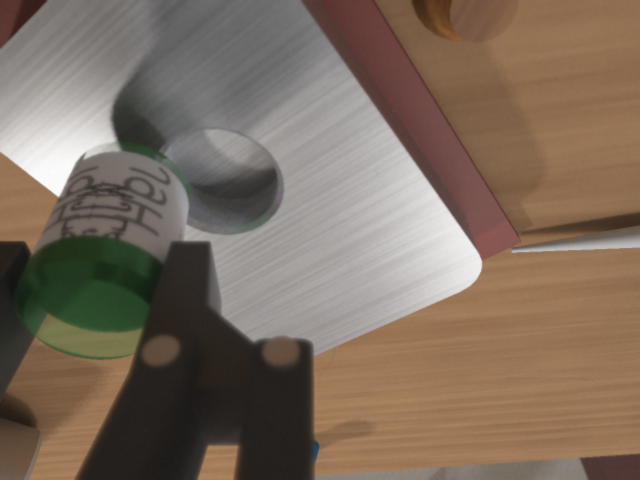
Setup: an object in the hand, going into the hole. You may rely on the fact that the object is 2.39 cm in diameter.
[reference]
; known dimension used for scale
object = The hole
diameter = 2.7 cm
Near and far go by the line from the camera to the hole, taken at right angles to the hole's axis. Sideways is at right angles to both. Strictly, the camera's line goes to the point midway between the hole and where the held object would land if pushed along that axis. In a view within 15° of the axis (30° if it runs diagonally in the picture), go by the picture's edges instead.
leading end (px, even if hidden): (132, 185)
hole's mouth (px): (218, 185)
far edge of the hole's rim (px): (201, 226)
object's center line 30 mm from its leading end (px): (102, 289)
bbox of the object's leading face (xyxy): [82, 145, 181, 221]
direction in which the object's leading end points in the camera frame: [-0.10, -0.66, 0.74]
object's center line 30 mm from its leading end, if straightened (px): (83, 288)
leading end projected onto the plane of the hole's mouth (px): (141, 167)

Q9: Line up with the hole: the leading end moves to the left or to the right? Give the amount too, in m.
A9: right, 0.0170 m

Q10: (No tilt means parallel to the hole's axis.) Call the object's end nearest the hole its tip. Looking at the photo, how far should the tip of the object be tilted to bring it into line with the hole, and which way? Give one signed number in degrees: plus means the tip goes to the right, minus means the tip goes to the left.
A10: 5.5°
